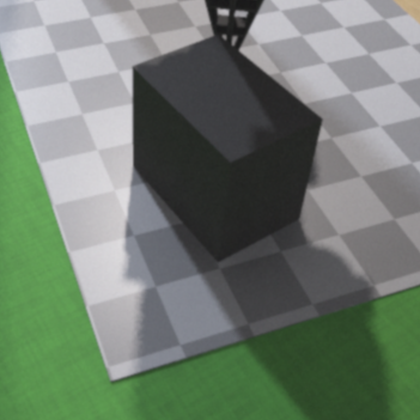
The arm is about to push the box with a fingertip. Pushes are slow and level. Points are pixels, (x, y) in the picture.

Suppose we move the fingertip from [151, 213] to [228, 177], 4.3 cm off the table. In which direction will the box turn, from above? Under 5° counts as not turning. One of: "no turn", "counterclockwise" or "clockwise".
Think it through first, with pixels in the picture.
In the picture, it goes mostly right.
The center of mass is at [218, 144]. Projected to the push's height, it's at [219, 133].
The push's line passes below the center of mass.
Pushing right, below the center of mass, turns it counterclockwise.
Answer: counterclockwise
